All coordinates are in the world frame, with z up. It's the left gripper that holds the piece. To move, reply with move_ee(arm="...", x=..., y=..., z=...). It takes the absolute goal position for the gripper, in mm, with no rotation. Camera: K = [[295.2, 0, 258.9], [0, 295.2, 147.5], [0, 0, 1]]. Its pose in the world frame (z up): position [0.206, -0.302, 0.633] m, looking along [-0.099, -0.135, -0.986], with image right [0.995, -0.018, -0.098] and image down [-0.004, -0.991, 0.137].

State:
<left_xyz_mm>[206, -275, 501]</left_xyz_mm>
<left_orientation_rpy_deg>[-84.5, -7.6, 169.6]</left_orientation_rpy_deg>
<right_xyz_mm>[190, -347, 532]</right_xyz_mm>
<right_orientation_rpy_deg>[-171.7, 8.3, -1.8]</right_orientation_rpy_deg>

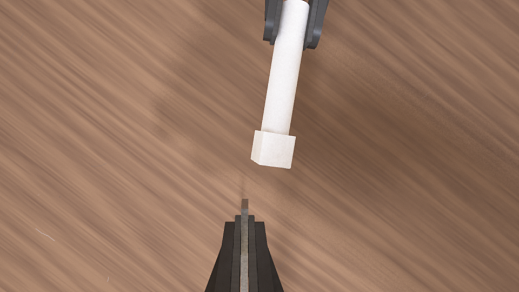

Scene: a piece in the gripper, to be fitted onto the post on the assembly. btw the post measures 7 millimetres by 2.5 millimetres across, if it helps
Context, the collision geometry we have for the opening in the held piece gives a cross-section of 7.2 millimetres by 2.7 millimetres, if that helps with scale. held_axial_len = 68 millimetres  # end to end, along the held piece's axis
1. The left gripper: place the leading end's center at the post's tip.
move_ee(arm="left", x=199, y=-283, z=530)
